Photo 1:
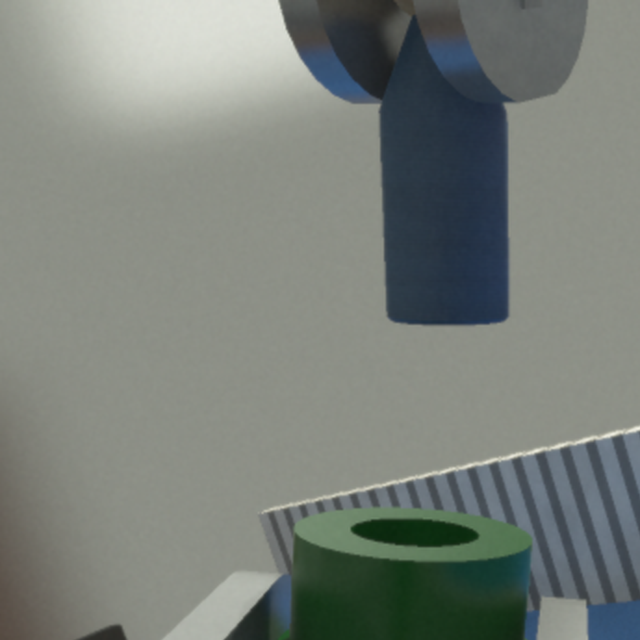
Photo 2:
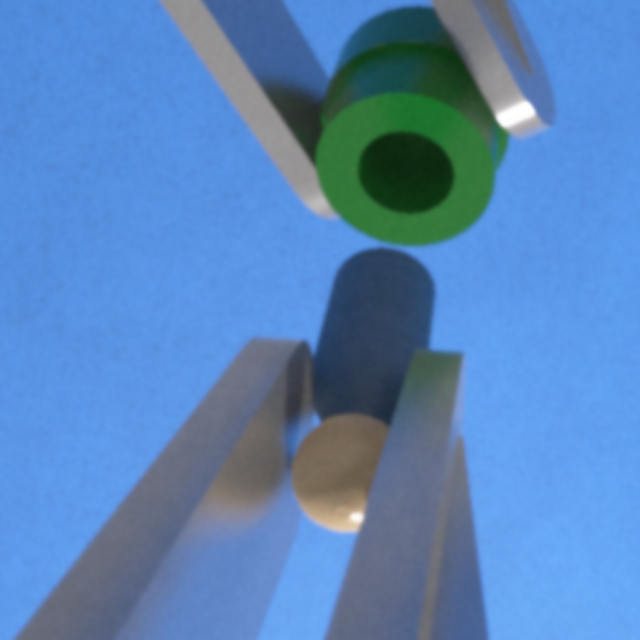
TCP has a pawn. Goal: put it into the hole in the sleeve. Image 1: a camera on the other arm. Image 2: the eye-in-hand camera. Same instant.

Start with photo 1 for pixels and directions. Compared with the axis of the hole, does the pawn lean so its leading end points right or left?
Right
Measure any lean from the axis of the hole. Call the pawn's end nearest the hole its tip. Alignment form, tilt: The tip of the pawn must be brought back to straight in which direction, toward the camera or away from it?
The tip must be brought back 4° toward the camera.
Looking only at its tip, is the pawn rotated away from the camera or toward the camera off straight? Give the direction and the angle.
Away from the camera, 4°
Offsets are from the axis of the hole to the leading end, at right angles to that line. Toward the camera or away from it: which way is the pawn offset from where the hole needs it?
Away
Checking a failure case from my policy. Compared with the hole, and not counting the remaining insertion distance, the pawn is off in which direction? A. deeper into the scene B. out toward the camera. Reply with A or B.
A
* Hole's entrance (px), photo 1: x=415, y=531
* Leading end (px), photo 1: x=448, y=320
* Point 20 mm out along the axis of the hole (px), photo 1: x=427, y=345
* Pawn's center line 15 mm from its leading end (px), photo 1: x=445, y=173
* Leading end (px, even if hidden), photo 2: x=384, y=289
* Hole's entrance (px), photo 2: x=406, y=173
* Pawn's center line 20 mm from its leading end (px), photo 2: x=367, y=384
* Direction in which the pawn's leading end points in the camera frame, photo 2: [-0.04, -0.51, 0.86]
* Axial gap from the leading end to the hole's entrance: 22.7 mm
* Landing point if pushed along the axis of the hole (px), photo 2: x=405, y=192
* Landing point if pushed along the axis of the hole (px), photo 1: x=435, y=527
